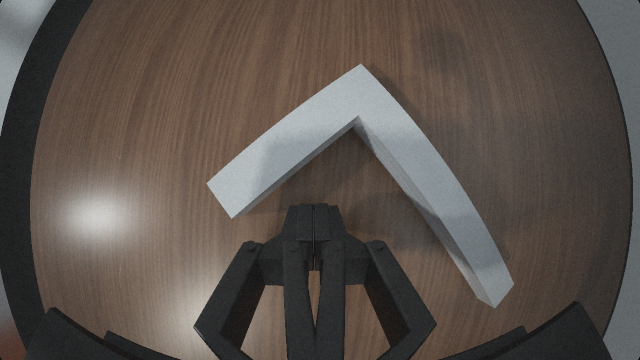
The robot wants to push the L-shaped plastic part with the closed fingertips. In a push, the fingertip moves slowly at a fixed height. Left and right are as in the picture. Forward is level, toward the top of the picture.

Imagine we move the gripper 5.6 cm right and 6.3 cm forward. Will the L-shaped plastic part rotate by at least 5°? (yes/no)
yes

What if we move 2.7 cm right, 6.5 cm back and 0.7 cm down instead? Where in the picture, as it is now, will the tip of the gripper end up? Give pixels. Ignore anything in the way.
(361, 328)

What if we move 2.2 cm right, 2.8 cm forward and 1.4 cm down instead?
(354, 164)
